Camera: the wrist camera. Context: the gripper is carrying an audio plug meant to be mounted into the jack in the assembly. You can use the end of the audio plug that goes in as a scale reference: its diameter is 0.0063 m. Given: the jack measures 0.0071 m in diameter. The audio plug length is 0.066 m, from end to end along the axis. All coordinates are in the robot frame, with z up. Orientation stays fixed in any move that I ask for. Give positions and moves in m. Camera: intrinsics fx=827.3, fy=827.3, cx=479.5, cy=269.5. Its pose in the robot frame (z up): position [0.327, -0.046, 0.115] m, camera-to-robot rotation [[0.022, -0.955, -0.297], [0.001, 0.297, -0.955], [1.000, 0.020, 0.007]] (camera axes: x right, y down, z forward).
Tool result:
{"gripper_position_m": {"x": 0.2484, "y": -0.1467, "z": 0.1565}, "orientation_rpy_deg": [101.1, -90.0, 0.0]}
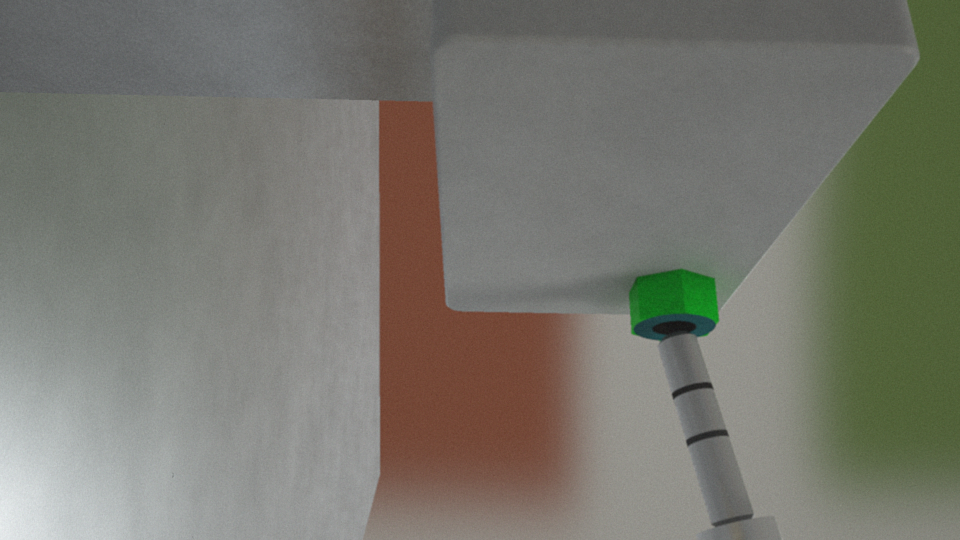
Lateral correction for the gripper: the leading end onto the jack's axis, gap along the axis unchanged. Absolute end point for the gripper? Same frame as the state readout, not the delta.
{"x": 0.2479, "y": -0.1473, "z": 0.1567}
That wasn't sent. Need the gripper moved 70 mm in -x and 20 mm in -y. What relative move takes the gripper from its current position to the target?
{"x": -0.0700, "y": -0.0200, "z": 0.0000}
